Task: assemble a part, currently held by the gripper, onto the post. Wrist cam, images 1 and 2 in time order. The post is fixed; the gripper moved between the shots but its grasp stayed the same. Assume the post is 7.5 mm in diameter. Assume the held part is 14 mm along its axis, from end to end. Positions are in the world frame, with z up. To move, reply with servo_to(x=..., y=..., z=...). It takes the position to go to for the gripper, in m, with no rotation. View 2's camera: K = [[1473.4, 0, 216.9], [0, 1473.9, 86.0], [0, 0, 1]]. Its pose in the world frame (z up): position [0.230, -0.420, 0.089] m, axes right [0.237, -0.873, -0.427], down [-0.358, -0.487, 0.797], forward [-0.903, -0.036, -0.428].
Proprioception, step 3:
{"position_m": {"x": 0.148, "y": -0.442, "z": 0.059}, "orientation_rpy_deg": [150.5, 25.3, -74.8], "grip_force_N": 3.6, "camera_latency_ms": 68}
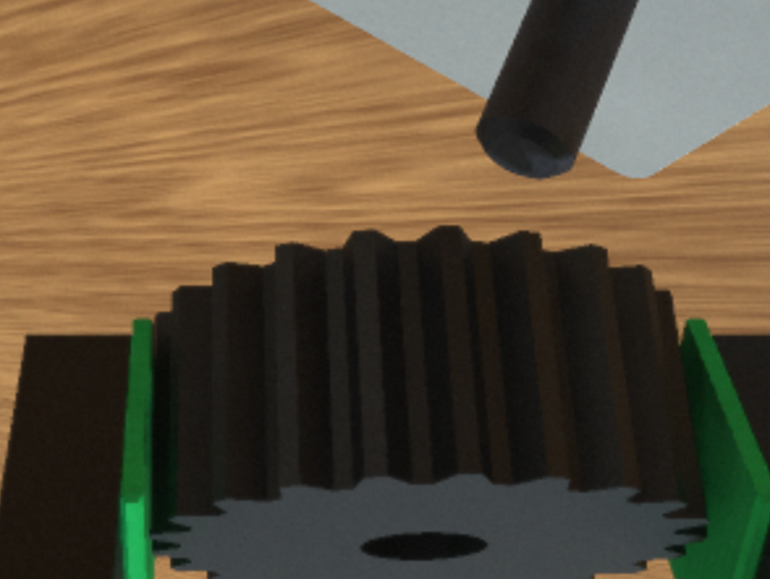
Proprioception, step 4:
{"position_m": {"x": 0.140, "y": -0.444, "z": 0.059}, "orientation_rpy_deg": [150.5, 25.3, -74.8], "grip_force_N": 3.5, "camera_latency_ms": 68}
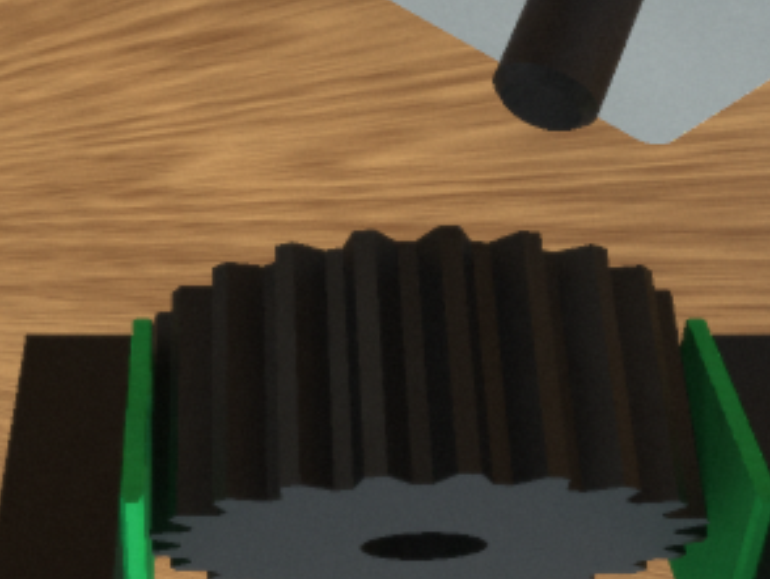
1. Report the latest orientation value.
[150.5, 25.3, -74.8]
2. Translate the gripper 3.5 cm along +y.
servo_to(x=0.140, y=-0.409, z=0.059)
